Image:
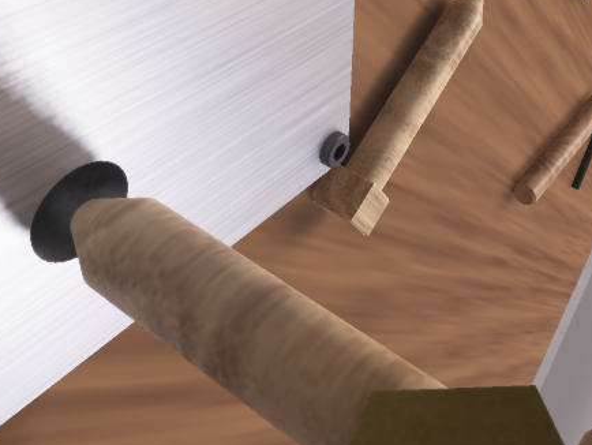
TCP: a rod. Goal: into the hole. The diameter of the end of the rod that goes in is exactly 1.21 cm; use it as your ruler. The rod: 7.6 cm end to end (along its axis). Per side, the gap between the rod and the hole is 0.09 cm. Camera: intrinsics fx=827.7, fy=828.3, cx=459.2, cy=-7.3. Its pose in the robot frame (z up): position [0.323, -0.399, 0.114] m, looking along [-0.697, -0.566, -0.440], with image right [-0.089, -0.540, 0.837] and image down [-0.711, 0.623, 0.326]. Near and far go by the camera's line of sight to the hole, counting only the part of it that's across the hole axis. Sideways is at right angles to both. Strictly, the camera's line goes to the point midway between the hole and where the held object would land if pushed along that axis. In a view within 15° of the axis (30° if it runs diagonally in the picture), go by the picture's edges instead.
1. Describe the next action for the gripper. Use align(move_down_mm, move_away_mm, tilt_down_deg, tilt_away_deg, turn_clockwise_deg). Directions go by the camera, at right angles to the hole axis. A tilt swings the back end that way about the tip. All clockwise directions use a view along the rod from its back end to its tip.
align(-0.1, -0.1, 0, 0, 0)
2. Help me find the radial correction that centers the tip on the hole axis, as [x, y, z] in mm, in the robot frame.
[0.1, -0.1, 0.0]
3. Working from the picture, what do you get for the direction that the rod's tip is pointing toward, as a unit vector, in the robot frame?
[0.00, 0.00, -1.00]
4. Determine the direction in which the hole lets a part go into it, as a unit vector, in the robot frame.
[0.00, 0.00, -1.00]
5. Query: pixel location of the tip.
[87, 217]
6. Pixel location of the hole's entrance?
[81, 211]
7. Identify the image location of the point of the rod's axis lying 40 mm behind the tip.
[333, 388]
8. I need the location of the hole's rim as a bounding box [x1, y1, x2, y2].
[30, 160, 128, 263]
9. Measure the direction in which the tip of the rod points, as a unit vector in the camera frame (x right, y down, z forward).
[-0.84, -0.33, 0.44]
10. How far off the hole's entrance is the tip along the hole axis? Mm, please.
1.2 mm
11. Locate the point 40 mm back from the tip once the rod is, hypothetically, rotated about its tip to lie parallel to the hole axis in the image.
[333, 388]
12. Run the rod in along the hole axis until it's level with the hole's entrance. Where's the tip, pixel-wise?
[81, 212]
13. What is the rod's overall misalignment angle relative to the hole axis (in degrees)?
0 deg
